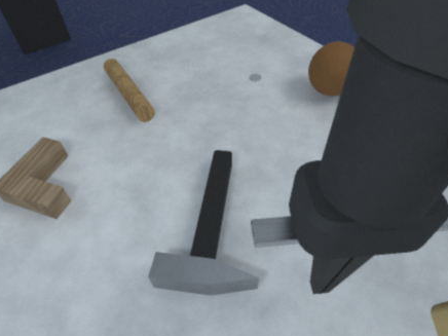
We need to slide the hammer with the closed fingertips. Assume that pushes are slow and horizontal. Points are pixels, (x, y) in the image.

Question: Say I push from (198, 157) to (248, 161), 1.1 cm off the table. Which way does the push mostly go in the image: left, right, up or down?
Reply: right

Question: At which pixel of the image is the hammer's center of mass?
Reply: (197, 267)

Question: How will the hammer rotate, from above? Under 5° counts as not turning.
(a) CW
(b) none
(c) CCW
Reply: a
